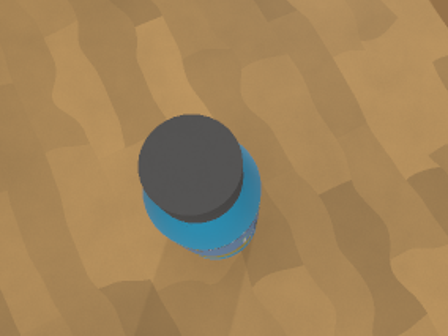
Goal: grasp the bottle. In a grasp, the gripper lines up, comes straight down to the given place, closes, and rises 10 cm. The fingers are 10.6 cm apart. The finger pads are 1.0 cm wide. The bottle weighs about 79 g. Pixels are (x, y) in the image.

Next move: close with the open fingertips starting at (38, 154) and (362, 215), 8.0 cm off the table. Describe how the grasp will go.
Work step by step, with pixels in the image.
Way in: clear.
The fingers overlap it by 2.5 cm from their tips.
Width at the pads: 3.3 cm
Once gripped, the pads press on it about 25° from head-on.
Weight: about 79 g
Center of mass: (208, 201), 0.0 cm horizontally from the middle of where it's gripped
The pads can hold that.
Answer: It's held firmly, and lifts cleanly.
